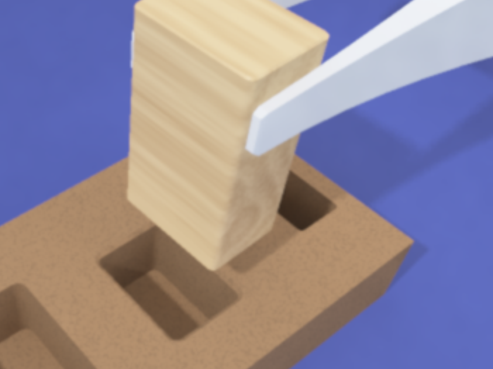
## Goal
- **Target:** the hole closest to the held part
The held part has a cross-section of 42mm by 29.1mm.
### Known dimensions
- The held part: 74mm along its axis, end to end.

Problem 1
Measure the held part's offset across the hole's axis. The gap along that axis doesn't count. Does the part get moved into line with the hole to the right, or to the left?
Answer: left

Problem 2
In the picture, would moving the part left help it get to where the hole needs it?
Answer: Yes

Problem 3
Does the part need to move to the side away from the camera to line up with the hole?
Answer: No

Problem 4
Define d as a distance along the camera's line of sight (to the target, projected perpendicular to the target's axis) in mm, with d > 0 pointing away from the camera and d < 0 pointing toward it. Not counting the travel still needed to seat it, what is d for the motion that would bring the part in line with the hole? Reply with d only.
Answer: -12.9

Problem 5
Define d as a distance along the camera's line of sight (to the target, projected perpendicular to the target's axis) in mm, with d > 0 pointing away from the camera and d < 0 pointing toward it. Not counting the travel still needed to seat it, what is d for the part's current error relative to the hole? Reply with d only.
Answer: 12.9

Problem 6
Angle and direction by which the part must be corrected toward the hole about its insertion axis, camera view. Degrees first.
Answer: 2.1° clockwise

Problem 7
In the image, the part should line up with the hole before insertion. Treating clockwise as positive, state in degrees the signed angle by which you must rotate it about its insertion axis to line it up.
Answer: +2.1°
